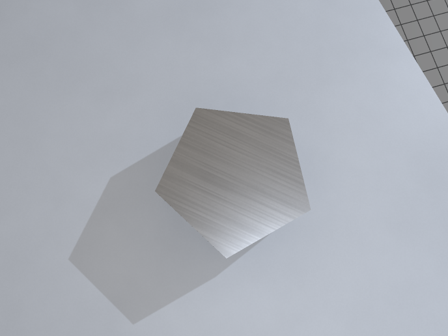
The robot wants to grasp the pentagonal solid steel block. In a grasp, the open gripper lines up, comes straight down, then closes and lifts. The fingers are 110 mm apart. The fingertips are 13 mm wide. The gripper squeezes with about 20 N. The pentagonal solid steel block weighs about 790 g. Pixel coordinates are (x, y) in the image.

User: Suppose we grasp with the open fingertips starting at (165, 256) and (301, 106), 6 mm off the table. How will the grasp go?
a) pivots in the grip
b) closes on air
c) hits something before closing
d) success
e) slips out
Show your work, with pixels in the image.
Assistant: Way in: clear.
The fingers overlap it by 23 mm from their tips.
Width at the pads: 69 mm
Once gripped, the pads press on it head-on.
Weight: about 790 g
Center of mass: (232, 180), 3 mm horizontally from the middle of where it's gripped
The pads can hold that.
Answer: d
